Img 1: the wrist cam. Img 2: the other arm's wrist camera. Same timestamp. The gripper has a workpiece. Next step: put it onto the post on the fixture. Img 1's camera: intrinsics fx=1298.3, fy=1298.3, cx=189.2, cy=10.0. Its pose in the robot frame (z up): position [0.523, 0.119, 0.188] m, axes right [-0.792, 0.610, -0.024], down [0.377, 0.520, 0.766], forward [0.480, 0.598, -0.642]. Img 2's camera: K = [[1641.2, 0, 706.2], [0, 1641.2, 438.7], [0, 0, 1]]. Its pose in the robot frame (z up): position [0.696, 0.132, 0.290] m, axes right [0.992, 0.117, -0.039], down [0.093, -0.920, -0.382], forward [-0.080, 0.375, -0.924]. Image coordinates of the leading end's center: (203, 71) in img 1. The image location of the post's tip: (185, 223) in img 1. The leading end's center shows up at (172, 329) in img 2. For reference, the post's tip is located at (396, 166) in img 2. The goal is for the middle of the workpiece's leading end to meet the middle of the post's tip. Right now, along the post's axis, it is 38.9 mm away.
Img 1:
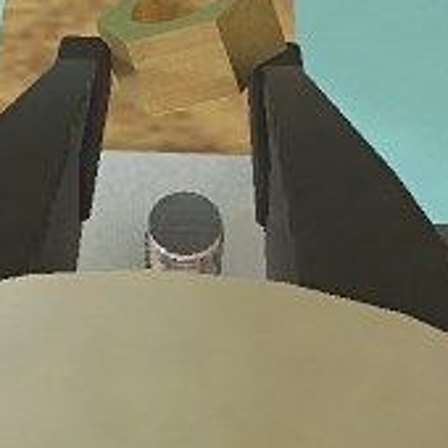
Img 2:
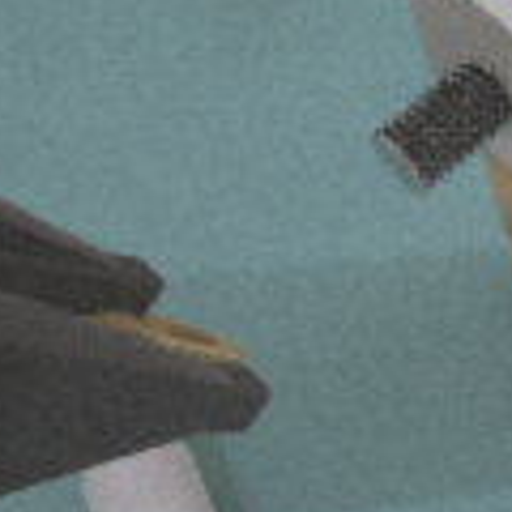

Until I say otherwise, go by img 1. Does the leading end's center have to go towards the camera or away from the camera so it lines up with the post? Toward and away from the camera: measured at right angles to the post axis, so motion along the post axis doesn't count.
Away
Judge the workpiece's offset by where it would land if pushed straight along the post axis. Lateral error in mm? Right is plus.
1.6 mm
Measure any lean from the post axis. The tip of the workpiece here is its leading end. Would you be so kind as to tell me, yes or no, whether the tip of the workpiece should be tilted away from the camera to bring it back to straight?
Yes
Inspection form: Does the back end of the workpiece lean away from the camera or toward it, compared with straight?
The back end leans 28° away from the camera.
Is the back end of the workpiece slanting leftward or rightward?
It slants leftward.
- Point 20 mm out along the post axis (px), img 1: (188, 148)
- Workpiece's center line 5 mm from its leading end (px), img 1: (191, 36)
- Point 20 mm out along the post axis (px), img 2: (288, 253)
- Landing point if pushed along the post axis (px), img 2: (387, 156)
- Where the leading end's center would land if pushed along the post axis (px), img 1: (195, 229)
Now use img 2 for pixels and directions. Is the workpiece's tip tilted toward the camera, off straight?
Yes.
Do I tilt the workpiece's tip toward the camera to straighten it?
No.
